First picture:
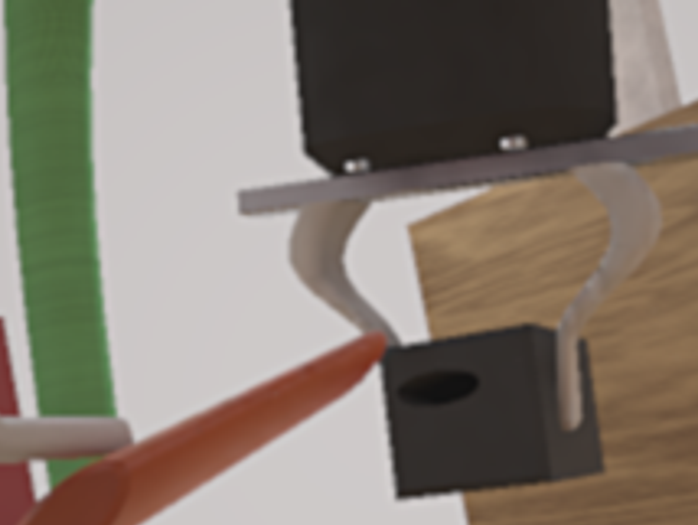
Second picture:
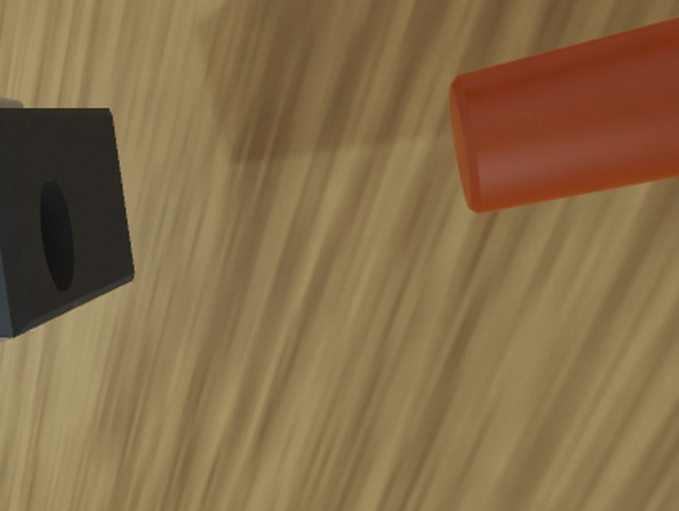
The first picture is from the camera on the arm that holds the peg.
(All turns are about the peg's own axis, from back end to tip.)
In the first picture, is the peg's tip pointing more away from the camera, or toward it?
away
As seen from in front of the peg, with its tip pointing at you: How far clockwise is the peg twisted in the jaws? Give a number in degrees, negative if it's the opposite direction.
32
